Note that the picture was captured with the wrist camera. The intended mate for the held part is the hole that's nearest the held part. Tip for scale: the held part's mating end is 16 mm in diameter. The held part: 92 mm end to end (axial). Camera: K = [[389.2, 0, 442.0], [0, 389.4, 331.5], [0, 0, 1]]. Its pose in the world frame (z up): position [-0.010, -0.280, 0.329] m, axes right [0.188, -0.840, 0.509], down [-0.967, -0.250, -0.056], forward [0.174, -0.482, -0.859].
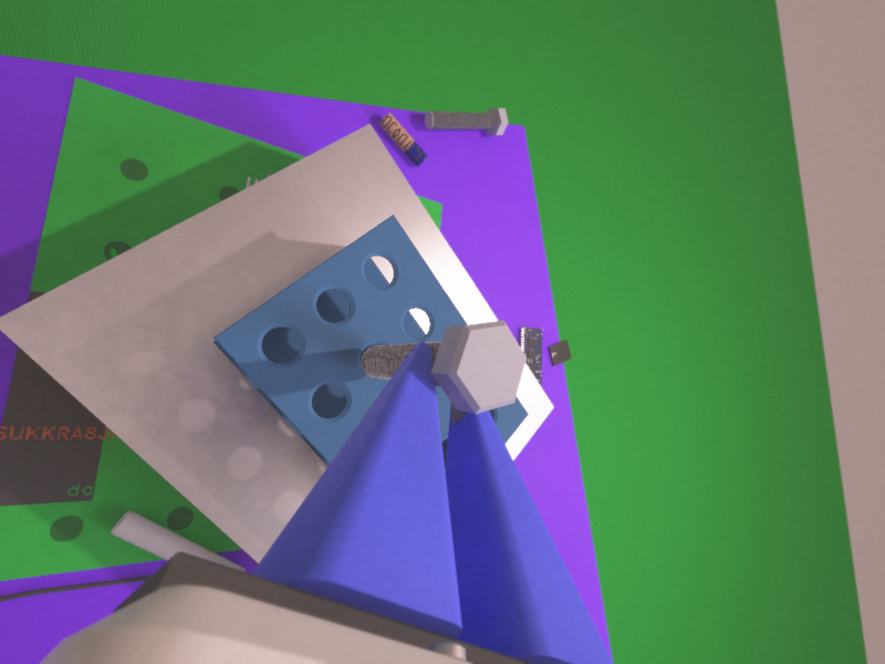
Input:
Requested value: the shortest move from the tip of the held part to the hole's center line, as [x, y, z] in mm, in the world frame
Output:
[1.7, -3.0, 0.0]
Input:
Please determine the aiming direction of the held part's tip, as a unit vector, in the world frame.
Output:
[0.00, 0.00, -1.00]
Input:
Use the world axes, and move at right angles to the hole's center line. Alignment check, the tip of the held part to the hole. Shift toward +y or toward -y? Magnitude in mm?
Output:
3.0 mm -y
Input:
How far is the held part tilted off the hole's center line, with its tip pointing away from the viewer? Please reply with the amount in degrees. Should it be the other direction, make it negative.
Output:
0
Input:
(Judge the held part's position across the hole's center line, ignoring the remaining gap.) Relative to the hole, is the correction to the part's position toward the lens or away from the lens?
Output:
Away from the lens
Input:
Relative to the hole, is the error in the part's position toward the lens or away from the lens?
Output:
Toward the lens
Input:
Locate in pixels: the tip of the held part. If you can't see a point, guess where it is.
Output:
(376, 361)
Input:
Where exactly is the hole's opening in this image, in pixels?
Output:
(377, 359)
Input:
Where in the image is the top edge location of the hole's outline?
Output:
(377, 343)
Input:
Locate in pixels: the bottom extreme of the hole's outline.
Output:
(376, 376)
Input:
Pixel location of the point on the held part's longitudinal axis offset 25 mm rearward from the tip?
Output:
(397, 362)
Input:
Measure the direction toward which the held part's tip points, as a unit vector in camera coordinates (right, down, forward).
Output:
[-0.51, 0.05, 0.86]
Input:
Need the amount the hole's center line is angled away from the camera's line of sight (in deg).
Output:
21
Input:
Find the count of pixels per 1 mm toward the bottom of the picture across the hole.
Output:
2.0
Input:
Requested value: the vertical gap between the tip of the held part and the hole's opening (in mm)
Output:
7.4
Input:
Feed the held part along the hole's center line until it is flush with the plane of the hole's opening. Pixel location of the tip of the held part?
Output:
(370, 361)
